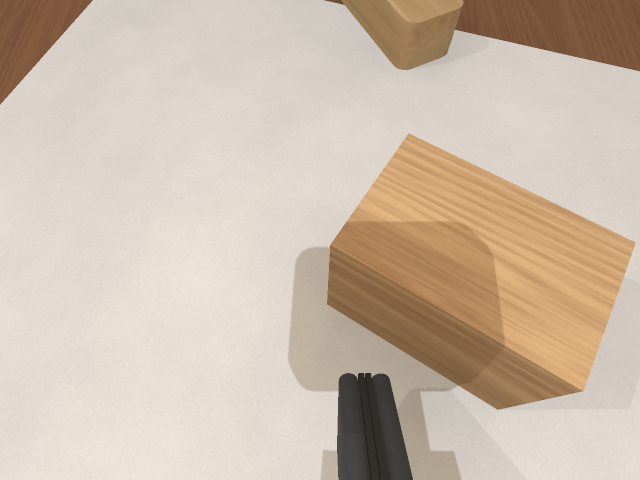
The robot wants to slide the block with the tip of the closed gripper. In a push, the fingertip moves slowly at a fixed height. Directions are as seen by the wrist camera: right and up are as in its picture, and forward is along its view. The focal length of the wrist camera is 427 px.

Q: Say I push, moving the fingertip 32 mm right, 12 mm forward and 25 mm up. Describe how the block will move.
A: It slides, and turns counterclockwise by about 30° (seen from above).

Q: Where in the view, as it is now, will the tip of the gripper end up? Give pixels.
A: [482, 298]
